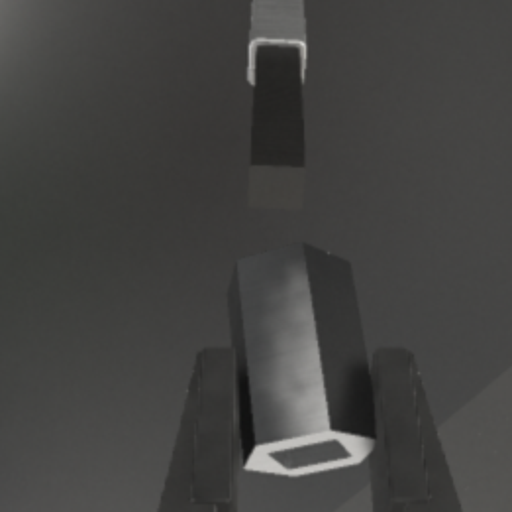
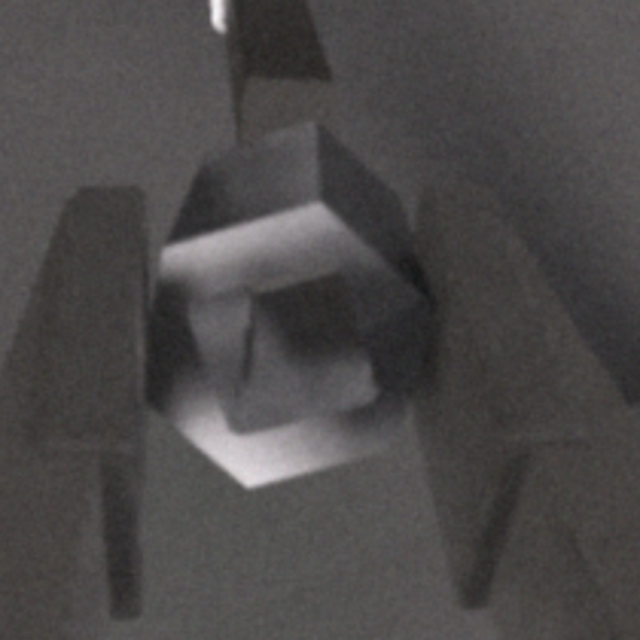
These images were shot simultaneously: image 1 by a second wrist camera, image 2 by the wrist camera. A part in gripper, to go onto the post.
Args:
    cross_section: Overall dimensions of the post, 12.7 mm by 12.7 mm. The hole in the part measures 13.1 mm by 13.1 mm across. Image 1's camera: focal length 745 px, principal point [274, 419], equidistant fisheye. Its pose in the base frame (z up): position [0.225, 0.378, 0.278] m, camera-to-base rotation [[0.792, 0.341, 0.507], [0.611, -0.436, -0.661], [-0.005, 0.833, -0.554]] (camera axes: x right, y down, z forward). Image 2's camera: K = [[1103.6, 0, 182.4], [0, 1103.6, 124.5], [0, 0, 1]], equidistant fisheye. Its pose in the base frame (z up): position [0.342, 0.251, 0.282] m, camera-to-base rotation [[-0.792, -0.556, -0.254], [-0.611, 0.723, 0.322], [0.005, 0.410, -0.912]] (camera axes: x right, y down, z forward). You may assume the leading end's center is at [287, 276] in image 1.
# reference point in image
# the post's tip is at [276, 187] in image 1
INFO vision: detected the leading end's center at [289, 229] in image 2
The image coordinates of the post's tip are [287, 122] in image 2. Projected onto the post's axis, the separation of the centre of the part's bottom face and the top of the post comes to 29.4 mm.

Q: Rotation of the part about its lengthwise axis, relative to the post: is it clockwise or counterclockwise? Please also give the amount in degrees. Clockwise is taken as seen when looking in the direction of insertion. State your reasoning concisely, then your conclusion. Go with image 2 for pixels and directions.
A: Across its leading end, its midline runs from [188, 258] to [392, 198]
Matched to the post, that would run from [183, 219] to [396, 238]
So it's rolled about 23° counterclockwise
=> 23° counterclockwise

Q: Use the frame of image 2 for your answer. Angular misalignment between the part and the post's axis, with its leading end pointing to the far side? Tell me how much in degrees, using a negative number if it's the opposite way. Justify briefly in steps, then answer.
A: If it were straight, the part would be seen about 30° from end-on
It's seen about 16° from end-on
Its back end leans 30 - 16 = 14° to the near side, so its leading end points to the far side
=> 14
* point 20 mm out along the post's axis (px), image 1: [276, 246]
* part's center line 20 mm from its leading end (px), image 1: [299, 366]
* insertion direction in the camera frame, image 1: [0.00, -0.83, 0.55]
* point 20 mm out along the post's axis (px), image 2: [301, 188]
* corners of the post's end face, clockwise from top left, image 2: [245, 77], [337, 82], [326, 164], [238, 160]
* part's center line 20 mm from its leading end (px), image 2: [286, 284]
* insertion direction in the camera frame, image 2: [0.00, -0.41, 0.91]
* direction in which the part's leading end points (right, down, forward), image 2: [0.11, -0.18, 0.98]
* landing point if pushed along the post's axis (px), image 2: [270, 124]
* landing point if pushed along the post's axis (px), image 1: [286, 186]

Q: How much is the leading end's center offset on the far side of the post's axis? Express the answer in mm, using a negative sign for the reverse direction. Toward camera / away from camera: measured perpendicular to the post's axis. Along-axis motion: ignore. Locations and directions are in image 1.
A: -0.4
